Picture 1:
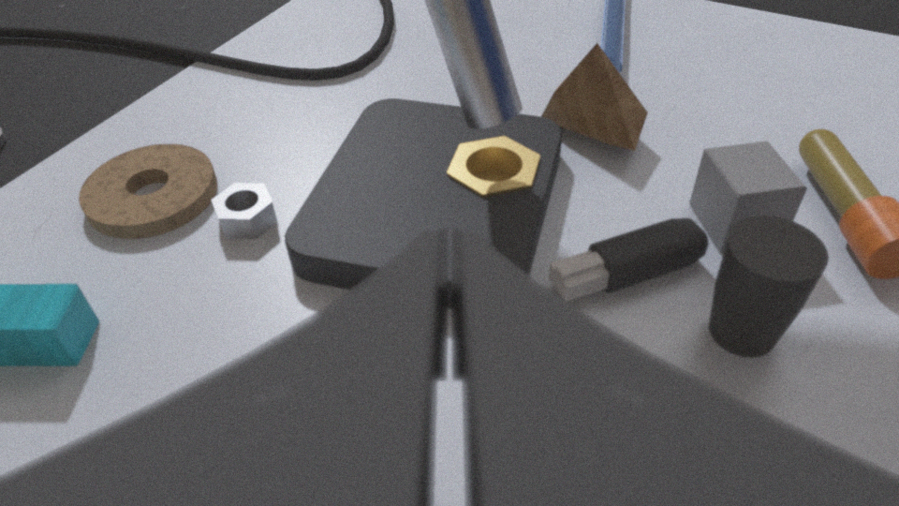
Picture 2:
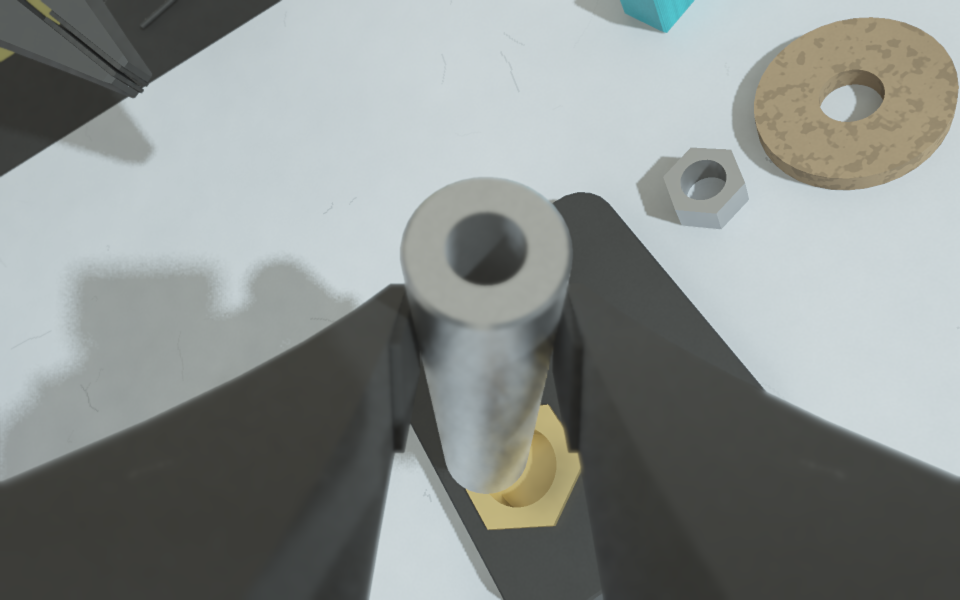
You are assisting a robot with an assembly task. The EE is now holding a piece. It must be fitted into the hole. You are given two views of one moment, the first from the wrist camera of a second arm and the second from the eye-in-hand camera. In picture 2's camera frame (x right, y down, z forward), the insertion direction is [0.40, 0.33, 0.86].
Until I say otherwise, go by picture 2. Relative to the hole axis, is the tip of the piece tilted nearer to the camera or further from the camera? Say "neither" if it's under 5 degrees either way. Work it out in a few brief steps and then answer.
Tip at (486, 451)
50 mm back along its center line: (486, 388)
If it were straight, that would be at (377, 402)
The difference has a component of 82.1 px nearer to the camera
At about 4.8 px/mm, that's 82.1 / 4.8 = 17.1 mm
Its back end leans asin(17.1 / 50) = 20° that way, so its tip points further from the camera
=> Further
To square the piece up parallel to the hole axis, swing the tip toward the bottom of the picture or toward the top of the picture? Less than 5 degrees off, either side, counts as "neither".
Up
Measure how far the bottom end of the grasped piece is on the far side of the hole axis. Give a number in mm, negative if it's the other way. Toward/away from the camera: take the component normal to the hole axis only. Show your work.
Picture 2: tip at (486, 451), hole at (518, 466)
Picture 1: tip at (494, 116), hole at (494, 163)
Let g be the gap along the axis, d the offset away from picture 2's camera, and s the offset downward in picture 2
s ≈ -0.1 mm
In picture 2 it looks 8.2 mm out along the axis: 0.39 g + 0.92 d = 8.2
In picture 1 it looks 16.1 mm out along the axis: 0.79 g - 0.57 d + 0.22 s = 16.1
Solving: g = 20.6 mm, d = 0.2 mm
=> +0.2
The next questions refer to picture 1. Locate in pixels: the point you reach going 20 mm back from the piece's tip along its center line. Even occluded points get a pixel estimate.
(476, 60)
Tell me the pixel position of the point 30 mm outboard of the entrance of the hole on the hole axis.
(495, 91)
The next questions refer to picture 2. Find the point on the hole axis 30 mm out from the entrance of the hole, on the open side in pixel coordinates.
(470, 444)
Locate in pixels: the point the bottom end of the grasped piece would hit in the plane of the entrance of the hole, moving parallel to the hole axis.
(517, 465)
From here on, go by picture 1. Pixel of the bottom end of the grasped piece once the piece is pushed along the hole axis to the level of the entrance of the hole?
(493, 164)
